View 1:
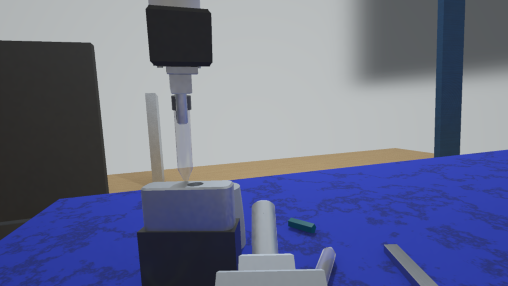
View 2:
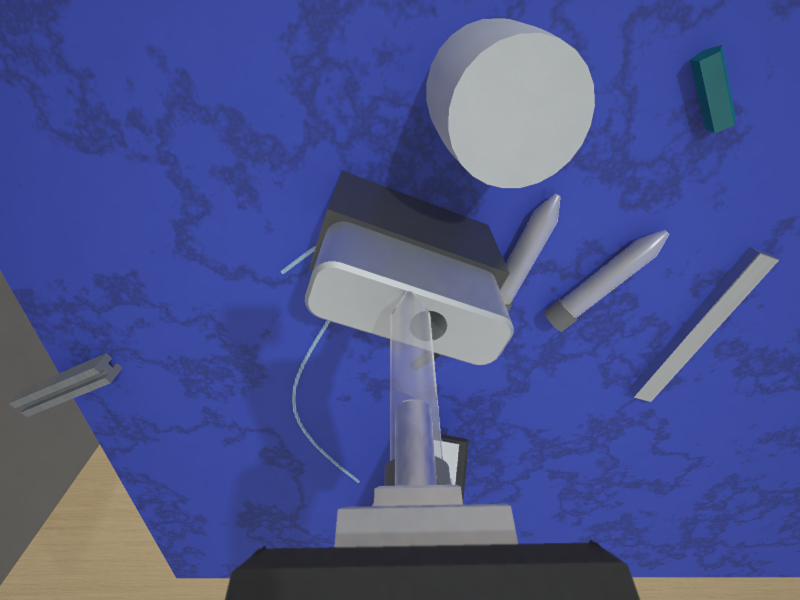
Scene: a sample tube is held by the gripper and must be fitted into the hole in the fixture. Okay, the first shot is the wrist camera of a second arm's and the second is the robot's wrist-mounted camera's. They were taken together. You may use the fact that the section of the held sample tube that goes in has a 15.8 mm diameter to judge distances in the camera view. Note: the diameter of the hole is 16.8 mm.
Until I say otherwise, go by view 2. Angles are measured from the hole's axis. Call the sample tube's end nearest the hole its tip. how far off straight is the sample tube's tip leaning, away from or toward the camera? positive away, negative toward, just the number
-10°

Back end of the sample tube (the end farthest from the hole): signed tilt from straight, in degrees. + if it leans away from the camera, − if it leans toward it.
10°

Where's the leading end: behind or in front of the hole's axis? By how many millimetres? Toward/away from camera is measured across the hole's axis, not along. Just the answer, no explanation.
in front, 18 mm

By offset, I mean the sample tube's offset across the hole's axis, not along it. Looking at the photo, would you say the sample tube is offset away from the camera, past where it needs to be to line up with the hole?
No

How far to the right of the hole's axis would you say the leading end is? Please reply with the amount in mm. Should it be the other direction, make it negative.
-7

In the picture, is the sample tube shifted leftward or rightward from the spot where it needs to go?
It's shifted leftward.
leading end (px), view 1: [186, 180]
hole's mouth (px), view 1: [195, 184]
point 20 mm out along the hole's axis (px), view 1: [193, 164]
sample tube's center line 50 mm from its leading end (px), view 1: [183, 135]
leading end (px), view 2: [409, 294]
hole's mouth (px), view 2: [428, 326]
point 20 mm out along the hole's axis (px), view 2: [431, 355]
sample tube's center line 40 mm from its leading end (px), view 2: [412, 369]
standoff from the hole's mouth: 0 mm
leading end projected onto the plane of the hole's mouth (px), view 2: [409, 293]
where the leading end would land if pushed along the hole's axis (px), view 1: [186, 181]

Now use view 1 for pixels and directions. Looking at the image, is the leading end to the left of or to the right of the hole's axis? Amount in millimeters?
left, 9 mm

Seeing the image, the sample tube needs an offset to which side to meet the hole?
The right
